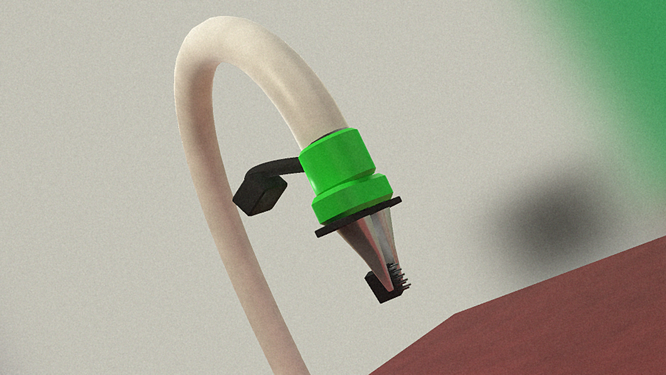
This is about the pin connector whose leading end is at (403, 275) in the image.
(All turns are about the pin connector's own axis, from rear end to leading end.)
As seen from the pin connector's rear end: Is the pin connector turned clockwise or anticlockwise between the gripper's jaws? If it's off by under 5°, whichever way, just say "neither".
clockwise
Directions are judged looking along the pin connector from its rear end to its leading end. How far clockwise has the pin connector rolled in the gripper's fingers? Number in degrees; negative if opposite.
+14
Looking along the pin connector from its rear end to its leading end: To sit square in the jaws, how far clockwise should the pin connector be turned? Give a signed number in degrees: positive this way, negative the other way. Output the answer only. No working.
-14
